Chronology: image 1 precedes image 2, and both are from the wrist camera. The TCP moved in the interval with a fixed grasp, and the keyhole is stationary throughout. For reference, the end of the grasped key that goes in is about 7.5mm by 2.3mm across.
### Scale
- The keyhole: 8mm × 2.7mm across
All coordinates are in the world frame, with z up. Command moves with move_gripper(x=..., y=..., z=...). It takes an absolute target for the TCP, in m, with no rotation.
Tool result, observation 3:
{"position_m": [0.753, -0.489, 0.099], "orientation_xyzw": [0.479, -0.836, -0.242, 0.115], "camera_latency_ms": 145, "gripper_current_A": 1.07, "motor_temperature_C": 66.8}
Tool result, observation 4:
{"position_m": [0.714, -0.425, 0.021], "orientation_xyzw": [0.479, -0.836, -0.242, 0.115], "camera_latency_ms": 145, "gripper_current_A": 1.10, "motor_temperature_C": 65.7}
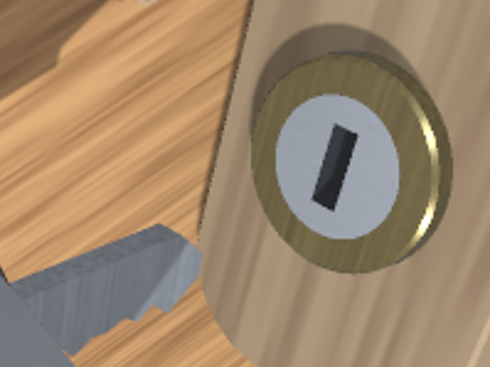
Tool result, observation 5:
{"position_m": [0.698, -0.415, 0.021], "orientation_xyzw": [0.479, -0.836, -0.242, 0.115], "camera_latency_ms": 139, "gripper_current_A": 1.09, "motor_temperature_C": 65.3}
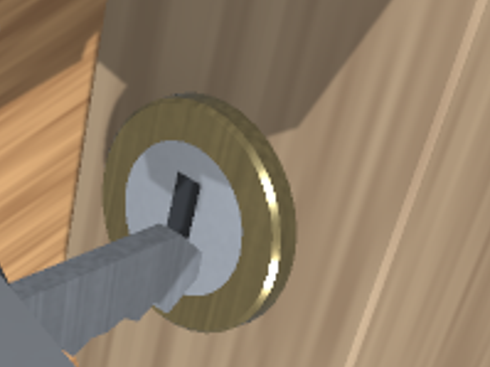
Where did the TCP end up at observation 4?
[0.714, -0.425, 0.021]
